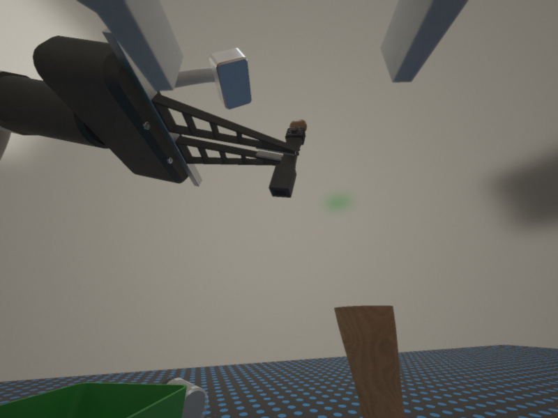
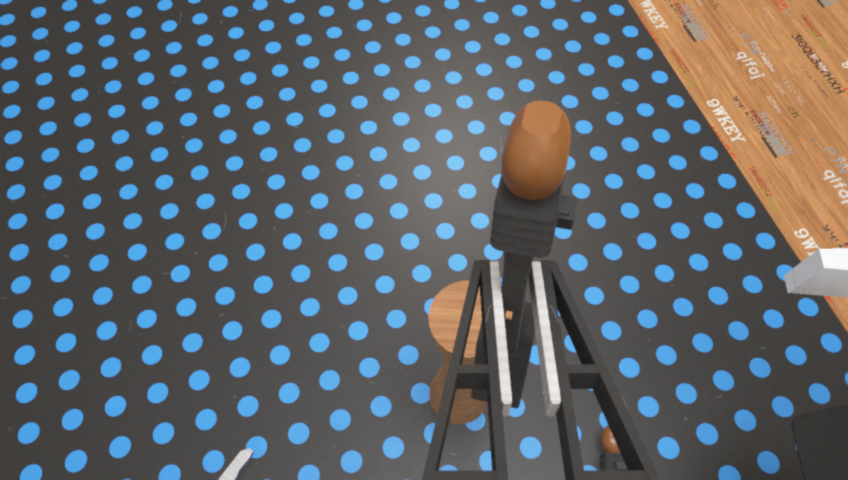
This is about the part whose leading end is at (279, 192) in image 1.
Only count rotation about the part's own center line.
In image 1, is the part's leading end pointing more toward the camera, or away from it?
Toward
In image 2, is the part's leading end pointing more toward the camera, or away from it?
Away
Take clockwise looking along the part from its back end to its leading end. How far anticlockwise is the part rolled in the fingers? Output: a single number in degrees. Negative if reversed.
-13.9
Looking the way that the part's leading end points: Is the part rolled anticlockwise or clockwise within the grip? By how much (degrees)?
Clockwise, 13.9 deg
